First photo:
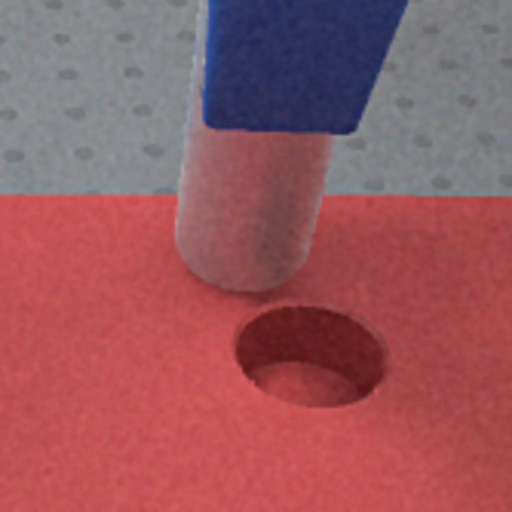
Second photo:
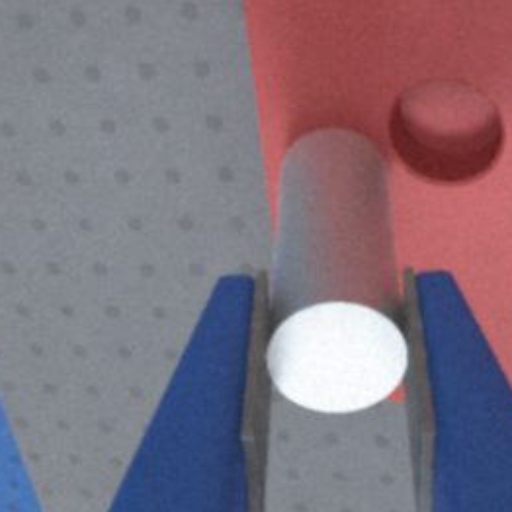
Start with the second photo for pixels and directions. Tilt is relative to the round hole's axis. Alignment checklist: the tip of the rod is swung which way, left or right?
left

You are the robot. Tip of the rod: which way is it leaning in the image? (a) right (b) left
b

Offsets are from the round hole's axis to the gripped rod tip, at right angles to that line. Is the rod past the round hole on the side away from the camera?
Yes

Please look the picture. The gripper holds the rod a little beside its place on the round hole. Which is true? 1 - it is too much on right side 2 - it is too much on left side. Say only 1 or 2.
2

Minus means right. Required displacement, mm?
-15.5 mm

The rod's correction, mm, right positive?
15.5 mm
